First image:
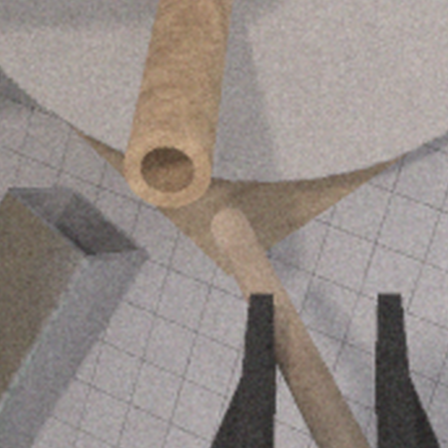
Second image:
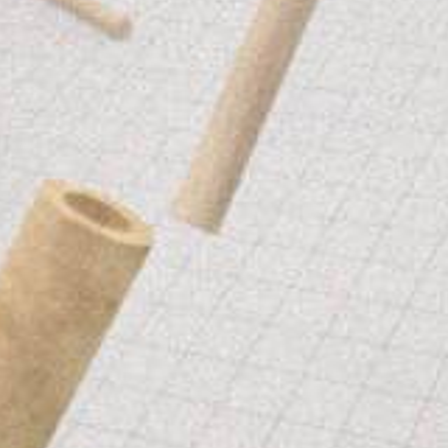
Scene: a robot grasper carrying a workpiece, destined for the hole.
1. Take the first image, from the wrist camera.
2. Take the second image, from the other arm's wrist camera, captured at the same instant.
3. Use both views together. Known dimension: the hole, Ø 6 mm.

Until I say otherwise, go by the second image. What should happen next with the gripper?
Swing the workpiece's back end 4° right and 18° towards the camera, pivoting on its tip. Shift the workpiece 7.0 mm left and 6.2 mm towards the camera. Then push it straight in.
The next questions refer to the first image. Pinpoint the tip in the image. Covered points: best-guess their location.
[228, 224]
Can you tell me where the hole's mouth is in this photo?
[167, 170]
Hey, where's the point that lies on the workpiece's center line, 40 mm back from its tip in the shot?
[335, 431]
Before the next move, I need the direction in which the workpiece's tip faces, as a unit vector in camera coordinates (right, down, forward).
[-0.30, -0.55, 0.78]
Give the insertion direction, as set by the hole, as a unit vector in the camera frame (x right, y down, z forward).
[0.00, -0.65, 0.76]
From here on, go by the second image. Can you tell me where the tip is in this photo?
[192, 225]
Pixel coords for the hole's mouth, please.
[98, 211]
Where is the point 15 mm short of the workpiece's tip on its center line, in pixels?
[266, 54]
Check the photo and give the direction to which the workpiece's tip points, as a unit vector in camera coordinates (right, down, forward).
[-0.39, 0.92, -0.02]
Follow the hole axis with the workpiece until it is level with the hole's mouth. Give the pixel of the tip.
[188, 233]
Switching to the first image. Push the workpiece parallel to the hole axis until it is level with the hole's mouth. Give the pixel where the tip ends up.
[229, 220]
